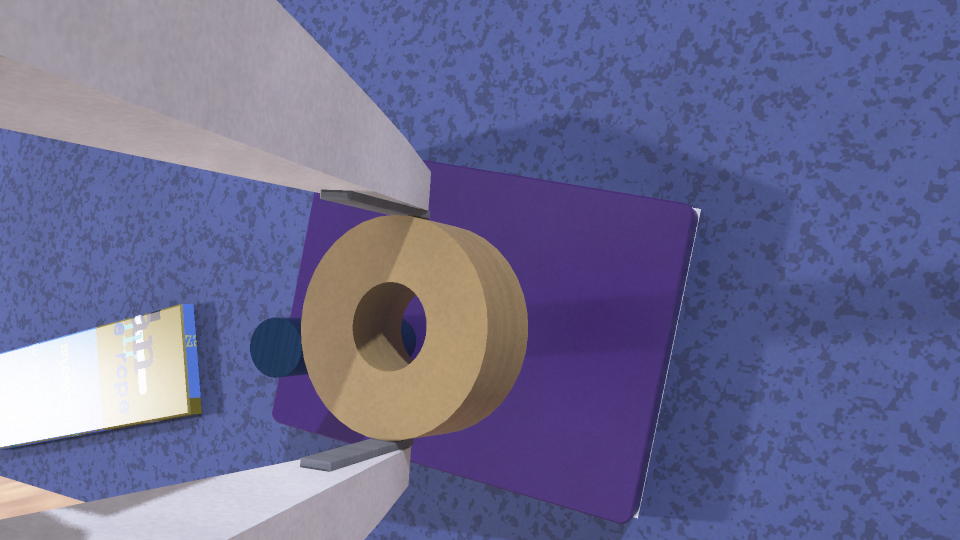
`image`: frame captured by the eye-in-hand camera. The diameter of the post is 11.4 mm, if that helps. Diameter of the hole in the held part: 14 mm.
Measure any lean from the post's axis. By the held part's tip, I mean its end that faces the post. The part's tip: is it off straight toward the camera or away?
Toward, by 8.6°.

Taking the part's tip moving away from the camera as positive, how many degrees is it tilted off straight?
-8.6°

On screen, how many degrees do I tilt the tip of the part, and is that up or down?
2.5°, up

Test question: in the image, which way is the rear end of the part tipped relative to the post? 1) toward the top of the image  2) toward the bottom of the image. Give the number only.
1

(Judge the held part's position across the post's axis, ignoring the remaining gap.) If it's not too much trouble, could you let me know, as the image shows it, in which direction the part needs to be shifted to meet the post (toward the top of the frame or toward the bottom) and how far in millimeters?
Toward the bottom of the frame, 1.9 mm

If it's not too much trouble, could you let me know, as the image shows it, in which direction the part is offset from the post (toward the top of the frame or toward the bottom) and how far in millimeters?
Toward the top of the frame, 1.9 mm

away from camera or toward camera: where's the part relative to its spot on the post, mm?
toward camera, 35.6 mm
